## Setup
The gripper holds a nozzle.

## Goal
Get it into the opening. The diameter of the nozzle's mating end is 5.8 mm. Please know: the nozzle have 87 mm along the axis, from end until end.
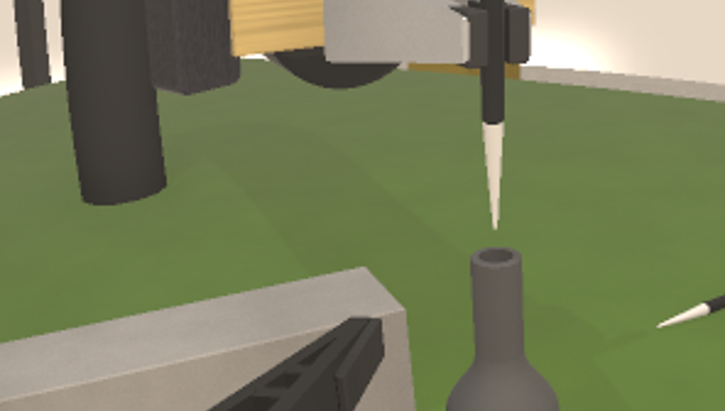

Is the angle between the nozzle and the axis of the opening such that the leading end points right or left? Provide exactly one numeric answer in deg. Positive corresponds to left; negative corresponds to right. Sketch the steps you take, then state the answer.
Leading end at [495, 228]
50 mm back along its center line: [492, 53]
If it were straight, that would be at [491, 53]
The difference has a component of 0.8 px right
At about 3.72 px/mm, that's 0.8 / 3.72 = 0.2 mm
Its rear end leans asin(0.2 / 50) = 0° that way
Final answer: 0
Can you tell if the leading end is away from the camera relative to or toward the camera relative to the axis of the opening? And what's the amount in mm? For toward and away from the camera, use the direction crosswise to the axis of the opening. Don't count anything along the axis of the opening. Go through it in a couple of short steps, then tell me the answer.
Leading end at [495, 228], opening at [495, 255]
Gap along the axis ≈ 9.5 mm
Pushed straight in, it lands at [496, 258]
Its miss has a component of 2.7 px toward the camera
Scale that way ≈ 1.32 px/mm
Offset = 2.7 / 1.32 = 2.0 mm
Final answer: toward, 2.0 mm
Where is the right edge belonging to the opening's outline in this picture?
[513, 255]
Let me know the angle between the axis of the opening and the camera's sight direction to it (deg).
68°
